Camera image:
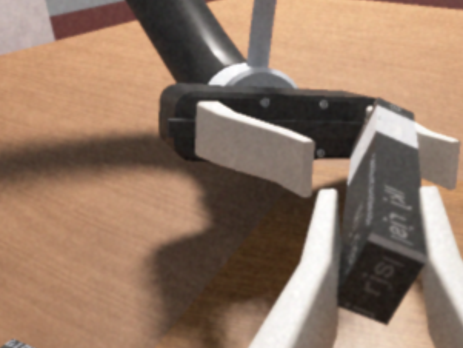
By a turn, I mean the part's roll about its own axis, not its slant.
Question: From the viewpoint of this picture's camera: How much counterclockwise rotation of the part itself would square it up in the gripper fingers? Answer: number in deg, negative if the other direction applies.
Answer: 27

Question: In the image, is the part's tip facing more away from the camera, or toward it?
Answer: away
